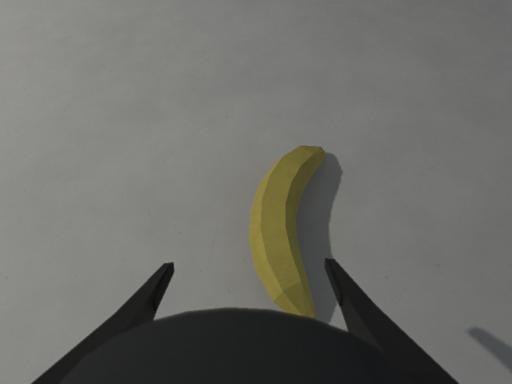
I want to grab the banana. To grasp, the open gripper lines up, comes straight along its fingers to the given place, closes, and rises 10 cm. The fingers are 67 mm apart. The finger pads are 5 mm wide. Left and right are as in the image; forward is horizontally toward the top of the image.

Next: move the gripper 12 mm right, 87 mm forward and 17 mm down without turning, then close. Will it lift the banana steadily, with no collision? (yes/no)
no

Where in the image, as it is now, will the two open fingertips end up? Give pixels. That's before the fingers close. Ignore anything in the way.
(217, 143) and (324, 140)

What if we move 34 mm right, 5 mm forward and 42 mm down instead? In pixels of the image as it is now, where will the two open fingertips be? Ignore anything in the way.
(254, 284) and (375, 281)

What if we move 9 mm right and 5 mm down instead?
(195, 270) and (342, 266)

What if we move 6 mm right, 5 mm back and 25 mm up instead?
(173, 255) and (352, 250)

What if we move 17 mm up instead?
(164, 251) and (330, 247)

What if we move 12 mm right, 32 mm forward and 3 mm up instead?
(206, 202) and (343, 198)

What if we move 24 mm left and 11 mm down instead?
(130, 275) and (271, 272)
